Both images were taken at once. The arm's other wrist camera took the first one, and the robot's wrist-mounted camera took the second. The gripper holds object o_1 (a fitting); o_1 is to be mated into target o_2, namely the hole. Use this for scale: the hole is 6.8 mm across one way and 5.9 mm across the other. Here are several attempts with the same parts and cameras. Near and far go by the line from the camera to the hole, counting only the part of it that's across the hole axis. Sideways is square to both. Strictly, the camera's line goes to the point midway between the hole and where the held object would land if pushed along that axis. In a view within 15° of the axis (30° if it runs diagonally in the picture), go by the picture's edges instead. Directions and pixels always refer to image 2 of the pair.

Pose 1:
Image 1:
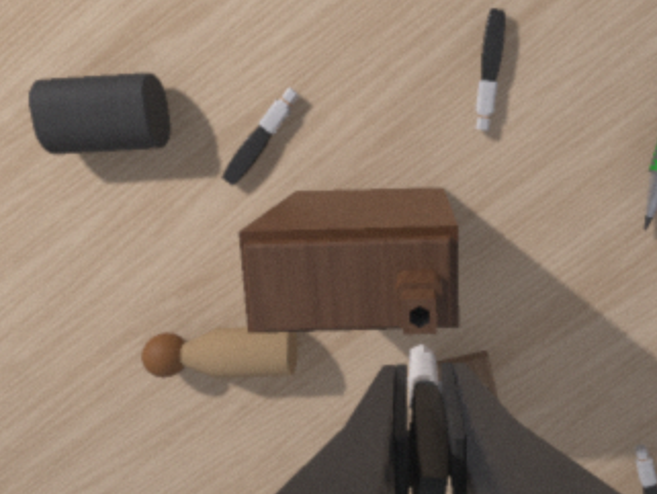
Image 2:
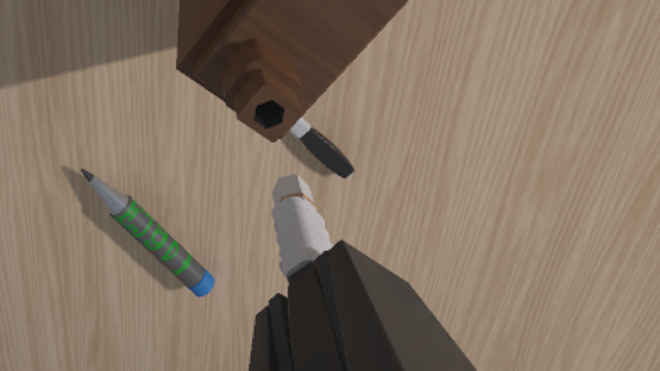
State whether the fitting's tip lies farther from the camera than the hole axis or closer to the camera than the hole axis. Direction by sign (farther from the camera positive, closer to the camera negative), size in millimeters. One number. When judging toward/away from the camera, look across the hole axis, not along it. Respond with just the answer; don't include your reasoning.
0.2
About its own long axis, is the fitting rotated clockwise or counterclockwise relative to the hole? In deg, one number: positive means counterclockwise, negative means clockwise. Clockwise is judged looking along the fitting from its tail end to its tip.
-9
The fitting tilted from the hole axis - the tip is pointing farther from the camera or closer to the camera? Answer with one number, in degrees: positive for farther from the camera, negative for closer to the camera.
-1
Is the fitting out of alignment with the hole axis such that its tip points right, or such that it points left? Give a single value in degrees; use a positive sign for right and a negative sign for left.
0

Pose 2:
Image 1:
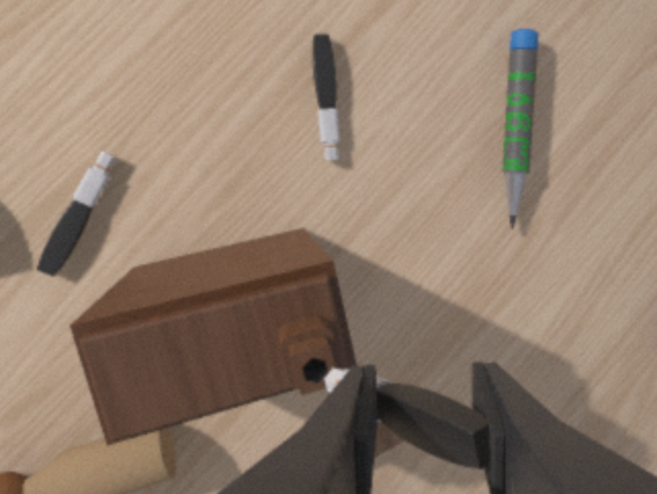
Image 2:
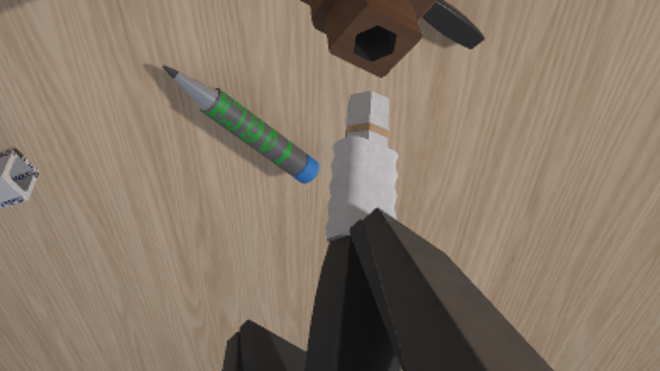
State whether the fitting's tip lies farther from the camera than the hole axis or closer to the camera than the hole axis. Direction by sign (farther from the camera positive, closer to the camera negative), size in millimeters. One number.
2.4
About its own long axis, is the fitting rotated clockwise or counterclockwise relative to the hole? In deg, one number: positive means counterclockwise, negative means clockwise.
0
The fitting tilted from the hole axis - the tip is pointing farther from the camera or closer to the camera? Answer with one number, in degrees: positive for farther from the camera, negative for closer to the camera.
-15
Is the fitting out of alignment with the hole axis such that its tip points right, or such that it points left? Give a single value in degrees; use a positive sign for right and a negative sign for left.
12

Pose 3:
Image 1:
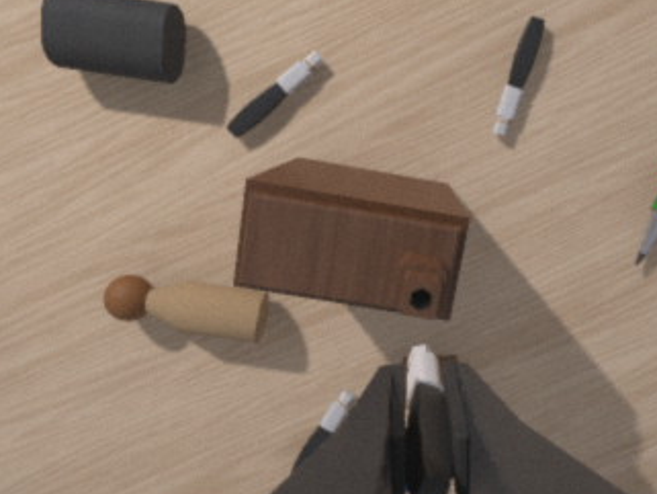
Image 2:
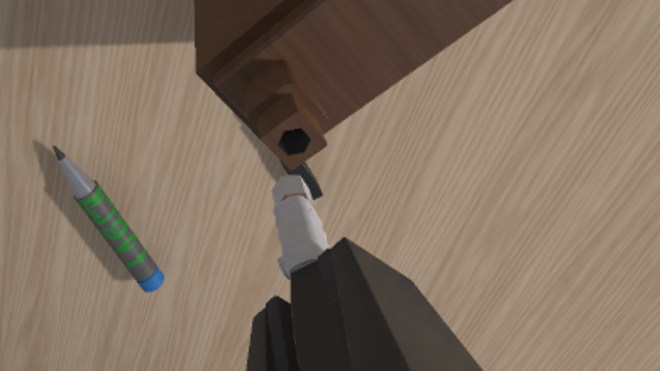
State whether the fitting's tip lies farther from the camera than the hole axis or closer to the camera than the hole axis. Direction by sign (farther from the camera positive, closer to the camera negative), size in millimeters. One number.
-5.7
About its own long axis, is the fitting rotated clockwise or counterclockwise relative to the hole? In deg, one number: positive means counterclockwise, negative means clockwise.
-9
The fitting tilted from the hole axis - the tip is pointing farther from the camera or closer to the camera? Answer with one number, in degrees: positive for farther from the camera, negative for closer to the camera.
0
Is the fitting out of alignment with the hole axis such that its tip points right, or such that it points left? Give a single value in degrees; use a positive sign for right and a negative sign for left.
0

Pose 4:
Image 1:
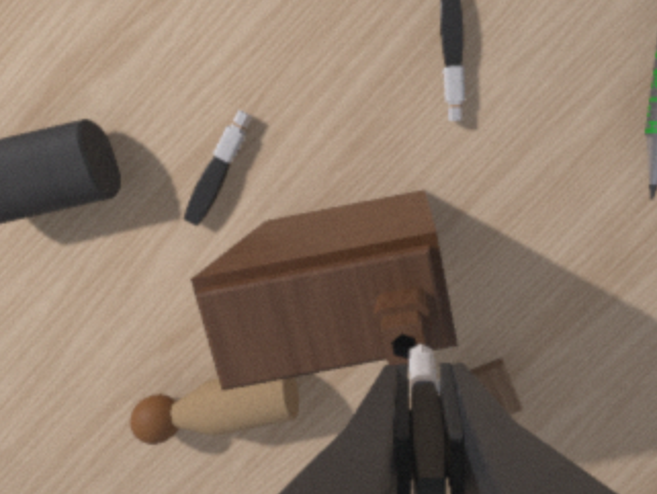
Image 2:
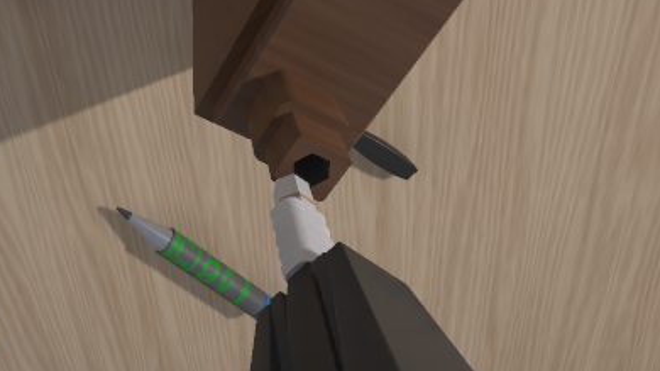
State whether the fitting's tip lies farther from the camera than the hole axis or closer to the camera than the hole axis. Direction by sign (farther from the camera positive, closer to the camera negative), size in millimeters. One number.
0.9
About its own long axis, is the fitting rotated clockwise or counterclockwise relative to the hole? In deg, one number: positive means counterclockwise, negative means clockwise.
-10
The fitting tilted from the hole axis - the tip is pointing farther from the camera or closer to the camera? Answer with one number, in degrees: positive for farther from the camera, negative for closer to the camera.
0
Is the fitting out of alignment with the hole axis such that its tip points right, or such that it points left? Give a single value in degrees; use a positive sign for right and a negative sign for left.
0
